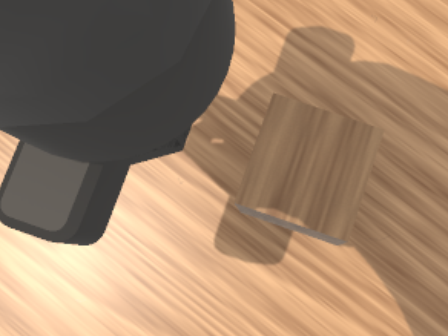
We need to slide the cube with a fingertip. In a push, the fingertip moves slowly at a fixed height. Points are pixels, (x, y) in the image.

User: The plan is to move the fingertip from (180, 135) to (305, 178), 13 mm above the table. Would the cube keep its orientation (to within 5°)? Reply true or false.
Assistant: true

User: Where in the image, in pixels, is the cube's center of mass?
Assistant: (307, 174)

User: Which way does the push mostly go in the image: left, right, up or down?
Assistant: right
